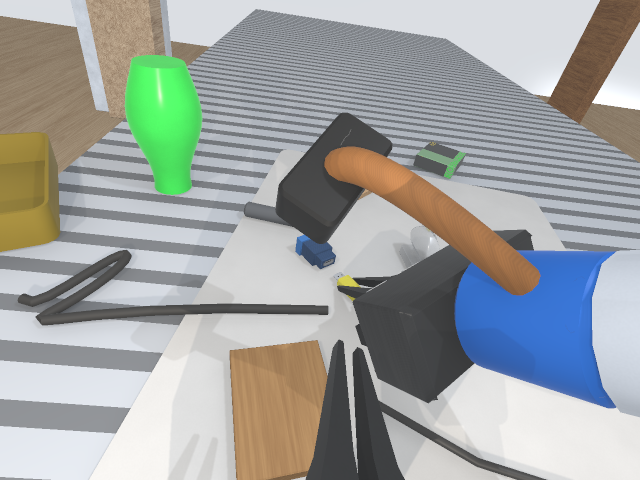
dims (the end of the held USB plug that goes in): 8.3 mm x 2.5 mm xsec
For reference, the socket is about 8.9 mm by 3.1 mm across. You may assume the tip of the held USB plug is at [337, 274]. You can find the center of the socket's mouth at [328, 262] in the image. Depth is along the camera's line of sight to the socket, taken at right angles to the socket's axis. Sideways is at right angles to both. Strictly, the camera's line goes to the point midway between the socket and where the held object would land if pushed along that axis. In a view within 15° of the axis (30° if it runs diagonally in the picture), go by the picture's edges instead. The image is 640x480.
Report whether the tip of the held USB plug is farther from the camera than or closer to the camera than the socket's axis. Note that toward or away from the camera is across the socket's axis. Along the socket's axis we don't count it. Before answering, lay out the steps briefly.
Tip at [337, 274], socket at [328, 262]
Gap along the axis ≈ 11.8 mm
Pushed straight in, it lands at [328, 265]
Its miss has a component of 1.6 px farther from the camera
Scale that way ≈ 0.64 px/mm
Offset = 1.6 / 0.64 = 2.5 mm
Final answer: Farther

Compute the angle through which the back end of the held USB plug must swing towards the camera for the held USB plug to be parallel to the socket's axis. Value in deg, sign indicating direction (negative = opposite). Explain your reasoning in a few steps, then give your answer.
If it were straight, the held USB plug would be seen about 61° from end-on
It's seen about 62° from end-on
Its back end leans 62 - 61 = 1° farther from the camera, so its tip points closer to the camera
Final answer: 1

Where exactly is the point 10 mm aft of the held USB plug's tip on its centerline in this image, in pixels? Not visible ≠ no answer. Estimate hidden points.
[345, 282]

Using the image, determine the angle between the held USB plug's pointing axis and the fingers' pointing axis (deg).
39°

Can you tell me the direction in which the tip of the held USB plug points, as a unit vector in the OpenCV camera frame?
[-0.58, -0.57, 0.57]

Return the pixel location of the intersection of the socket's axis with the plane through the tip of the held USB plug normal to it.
[337, 271]

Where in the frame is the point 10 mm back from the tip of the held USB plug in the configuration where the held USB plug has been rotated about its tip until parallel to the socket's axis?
[345, 281]

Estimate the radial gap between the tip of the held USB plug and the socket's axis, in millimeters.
3.0 mm
